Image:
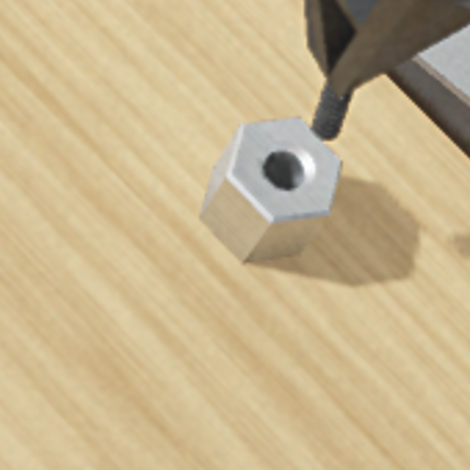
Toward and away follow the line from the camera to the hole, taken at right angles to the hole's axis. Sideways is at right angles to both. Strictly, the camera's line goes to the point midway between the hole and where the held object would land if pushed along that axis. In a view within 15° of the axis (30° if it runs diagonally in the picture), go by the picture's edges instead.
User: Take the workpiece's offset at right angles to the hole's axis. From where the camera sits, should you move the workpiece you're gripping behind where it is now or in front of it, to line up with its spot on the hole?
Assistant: In front
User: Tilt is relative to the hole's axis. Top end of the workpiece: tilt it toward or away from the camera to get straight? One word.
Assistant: toward
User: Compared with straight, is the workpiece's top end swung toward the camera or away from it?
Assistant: The top end is swung away from the camera.
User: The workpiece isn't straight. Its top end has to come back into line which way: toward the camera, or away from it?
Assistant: toward
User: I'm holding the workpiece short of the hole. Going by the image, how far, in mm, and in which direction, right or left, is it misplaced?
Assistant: 1 mm, right
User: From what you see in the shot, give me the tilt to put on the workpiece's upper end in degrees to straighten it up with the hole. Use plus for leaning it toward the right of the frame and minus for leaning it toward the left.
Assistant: 11°
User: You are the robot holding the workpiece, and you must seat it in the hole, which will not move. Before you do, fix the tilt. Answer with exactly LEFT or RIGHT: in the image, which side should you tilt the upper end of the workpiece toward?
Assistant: RIGHT
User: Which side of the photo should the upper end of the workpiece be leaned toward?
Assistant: The right.
